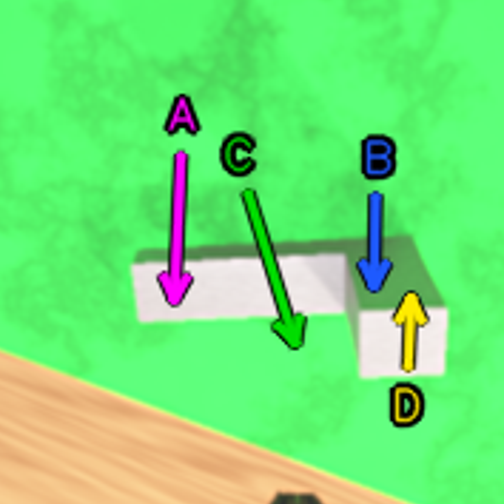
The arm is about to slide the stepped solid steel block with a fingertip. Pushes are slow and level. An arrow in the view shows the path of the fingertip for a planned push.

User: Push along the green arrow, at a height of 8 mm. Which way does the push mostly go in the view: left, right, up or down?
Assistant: down

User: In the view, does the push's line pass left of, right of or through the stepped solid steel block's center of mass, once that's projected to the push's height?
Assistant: Left of it

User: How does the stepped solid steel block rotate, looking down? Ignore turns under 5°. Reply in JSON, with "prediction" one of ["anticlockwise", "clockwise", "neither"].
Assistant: {"prediction": "anticlockwise"}
